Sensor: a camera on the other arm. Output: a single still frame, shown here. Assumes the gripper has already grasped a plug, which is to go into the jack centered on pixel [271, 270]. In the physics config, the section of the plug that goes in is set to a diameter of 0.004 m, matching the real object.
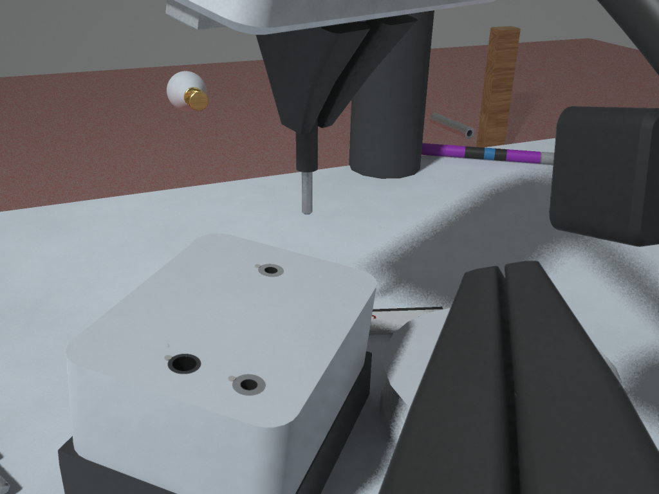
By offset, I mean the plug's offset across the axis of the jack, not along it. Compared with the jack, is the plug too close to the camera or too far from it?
Too far

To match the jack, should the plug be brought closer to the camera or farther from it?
Closer

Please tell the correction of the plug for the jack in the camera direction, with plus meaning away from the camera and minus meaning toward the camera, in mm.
-33.0 mm

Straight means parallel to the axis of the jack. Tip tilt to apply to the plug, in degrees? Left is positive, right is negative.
+5°

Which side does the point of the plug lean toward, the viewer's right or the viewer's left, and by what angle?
The viewer's right, 5°

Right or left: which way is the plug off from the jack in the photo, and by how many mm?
Right, 11.2 mm

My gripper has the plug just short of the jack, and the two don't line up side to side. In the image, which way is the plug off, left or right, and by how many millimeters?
Right, 11.2 mm

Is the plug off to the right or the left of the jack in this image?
The right
